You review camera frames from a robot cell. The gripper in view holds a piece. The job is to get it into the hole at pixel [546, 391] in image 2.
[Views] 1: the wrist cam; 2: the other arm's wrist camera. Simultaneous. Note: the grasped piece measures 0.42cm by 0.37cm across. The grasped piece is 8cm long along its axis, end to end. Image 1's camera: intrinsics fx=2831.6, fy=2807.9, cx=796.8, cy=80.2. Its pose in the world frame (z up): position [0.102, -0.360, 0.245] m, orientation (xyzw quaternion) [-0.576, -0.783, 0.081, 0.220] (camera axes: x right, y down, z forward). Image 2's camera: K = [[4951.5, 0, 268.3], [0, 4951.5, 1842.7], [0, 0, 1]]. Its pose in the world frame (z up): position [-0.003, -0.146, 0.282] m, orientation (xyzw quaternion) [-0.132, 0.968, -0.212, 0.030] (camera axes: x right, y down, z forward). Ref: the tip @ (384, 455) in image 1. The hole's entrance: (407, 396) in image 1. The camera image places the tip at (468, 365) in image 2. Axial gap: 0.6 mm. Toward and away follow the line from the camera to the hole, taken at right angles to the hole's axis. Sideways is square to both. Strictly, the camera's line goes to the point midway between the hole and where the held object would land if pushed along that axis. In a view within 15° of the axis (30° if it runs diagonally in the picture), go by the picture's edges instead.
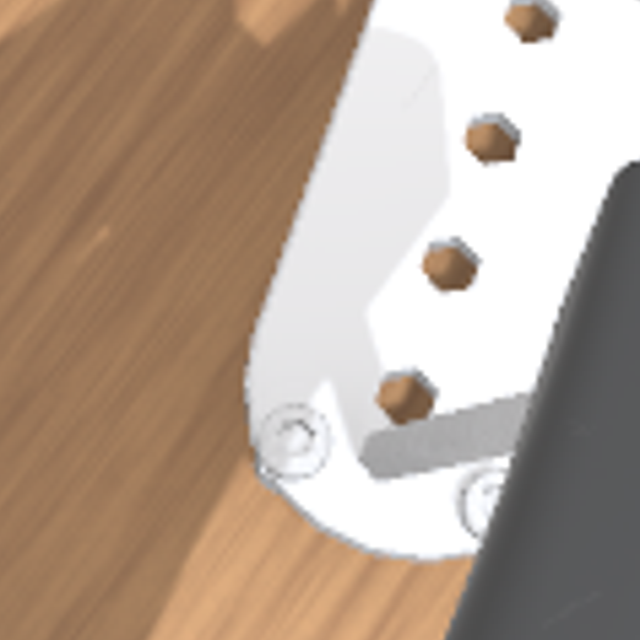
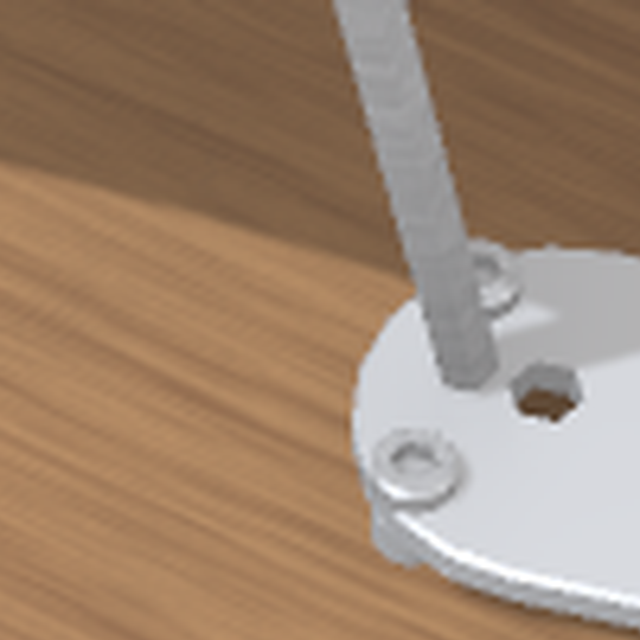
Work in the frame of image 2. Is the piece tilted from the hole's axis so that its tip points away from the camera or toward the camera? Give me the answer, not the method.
Away
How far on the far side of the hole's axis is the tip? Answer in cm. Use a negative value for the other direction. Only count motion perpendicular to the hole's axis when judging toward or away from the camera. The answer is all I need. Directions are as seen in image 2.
0.1
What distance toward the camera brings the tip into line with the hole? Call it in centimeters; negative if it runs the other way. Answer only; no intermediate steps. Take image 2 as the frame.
0.1
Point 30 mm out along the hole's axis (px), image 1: (466, 268)
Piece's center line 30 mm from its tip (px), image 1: (516, 424)
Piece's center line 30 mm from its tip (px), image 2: (390, 79)
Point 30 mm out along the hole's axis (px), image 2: (572, 27)
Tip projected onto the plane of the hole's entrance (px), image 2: (468, 372)
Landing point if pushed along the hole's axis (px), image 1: (383, 458)
